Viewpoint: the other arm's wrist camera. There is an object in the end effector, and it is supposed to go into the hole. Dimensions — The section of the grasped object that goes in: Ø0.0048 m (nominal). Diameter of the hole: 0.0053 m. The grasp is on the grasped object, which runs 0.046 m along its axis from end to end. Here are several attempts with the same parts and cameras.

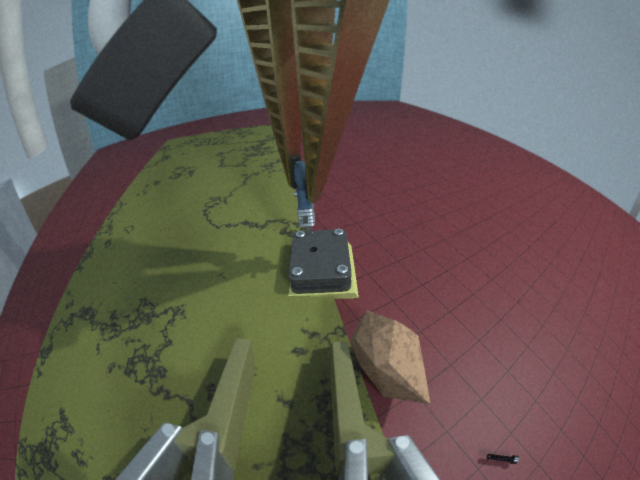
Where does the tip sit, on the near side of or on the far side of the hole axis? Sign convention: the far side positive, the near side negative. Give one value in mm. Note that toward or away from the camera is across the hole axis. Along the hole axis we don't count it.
-3
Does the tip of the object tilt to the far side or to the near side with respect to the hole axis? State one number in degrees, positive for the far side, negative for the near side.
-1
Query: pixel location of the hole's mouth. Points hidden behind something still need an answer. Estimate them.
(313,249)
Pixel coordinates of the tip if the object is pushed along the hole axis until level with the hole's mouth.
(311,252)
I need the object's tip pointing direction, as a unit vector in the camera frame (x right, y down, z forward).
[0.09, 0.79, 0.60]

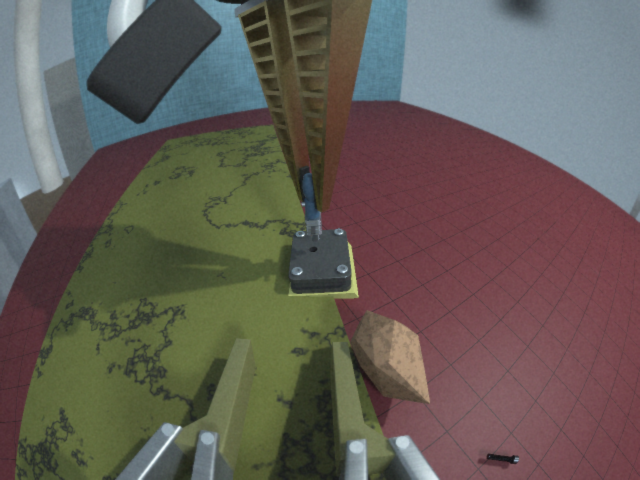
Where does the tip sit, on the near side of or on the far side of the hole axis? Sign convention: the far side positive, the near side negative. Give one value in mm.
-3
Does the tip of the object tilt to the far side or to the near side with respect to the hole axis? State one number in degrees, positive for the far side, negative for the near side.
7
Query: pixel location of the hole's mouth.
(313,249)
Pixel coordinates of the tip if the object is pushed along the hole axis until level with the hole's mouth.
(316,251)
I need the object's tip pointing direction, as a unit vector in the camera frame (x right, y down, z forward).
[0.07, 0.71, 0.70]

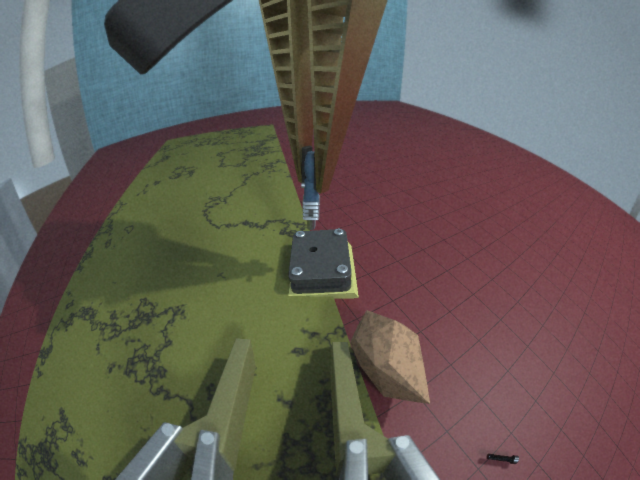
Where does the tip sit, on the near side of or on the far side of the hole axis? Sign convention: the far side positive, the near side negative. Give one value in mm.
-6
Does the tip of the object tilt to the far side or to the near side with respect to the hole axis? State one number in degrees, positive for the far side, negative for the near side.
-1
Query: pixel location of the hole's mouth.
(313,249)
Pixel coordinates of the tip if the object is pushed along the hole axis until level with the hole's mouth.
(314,255)
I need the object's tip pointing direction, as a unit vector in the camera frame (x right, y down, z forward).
[-0.02, 0.80, 0.60]

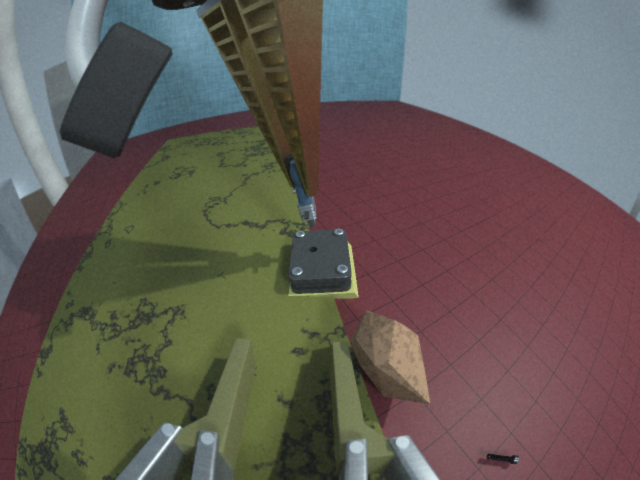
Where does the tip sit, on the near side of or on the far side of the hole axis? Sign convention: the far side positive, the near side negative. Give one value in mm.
4
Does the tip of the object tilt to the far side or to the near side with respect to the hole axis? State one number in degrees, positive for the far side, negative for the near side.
7
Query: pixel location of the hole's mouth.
(313,249)
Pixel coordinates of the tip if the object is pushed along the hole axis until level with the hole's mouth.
(314,245)
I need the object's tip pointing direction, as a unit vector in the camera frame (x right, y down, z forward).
[0.19, 0.68, 0.70]

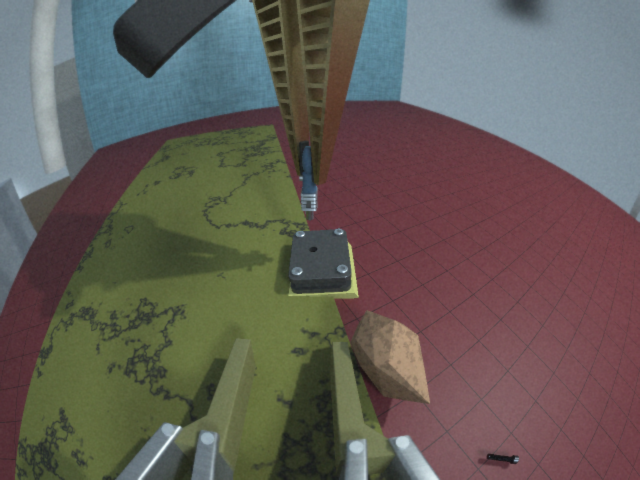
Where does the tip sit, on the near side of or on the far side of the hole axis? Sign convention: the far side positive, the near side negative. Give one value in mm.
4
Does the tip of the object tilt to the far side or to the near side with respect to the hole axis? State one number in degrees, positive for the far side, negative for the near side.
1
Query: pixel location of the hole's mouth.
(313,249)
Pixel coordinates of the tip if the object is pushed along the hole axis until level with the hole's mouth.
(312,245)
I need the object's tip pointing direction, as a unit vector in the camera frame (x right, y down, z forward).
[-0.01, 0.77, 0.63]
